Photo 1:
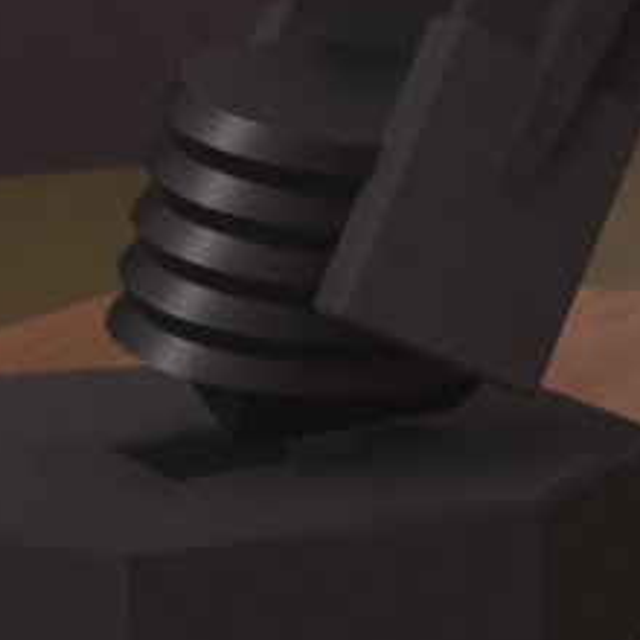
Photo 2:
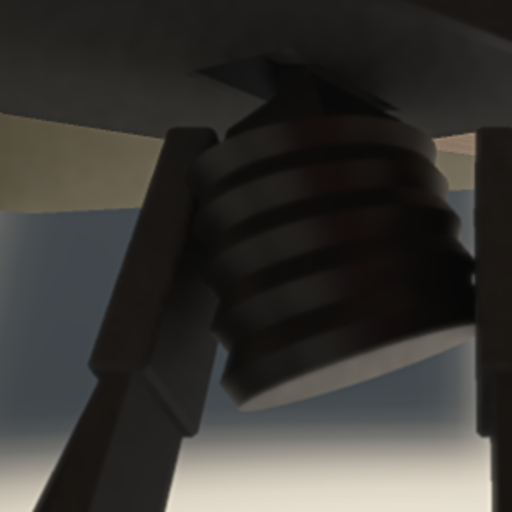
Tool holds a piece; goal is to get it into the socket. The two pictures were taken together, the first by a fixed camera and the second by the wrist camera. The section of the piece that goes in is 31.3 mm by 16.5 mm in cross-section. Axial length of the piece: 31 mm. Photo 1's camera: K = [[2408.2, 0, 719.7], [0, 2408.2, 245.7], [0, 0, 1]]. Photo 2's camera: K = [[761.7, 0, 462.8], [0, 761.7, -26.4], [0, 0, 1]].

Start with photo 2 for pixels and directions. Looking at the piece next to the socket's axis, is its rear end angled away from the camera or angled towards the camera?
towards
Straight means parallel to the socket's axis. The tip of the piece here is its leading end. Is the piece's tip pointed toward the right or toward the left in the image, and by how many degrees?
Toward the left, 17.9°
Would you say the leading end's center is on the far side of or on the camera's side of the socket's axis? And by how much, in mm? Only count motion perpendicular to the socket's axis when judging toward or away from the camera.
3.7 mm to the camera's side
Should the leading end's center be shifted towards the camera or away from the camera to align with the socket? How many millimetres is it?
3.7 mm away
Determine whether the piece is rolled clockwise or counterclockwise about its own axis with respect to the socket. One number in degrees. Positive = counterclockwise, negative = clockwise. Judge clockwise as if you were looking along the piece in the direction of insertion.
0.1
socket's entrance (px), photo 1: (258, 440)
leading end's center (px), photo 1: (303, 392)
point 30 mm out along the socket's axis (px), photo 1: (256, 133)
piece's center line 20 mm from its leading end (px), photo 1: (353, 204)
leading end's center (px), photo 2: (313, 120)
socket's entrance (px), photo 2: (291, 88)
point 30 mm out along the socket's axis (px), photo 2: (269, 320)
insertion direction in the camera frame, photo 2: [0.01, -0.92, 0.39]
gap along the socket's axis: 5.1 mm
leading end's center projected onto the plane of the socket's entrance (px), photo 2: (316, 83)
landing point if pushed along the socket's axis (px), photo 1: (303, 444)
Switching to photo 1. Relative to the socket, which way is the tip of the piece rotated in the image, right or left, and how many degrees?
Left, 13.5 degrees
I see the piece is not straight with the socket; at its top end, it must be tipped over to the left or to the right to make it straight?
It must be tipped to the left.
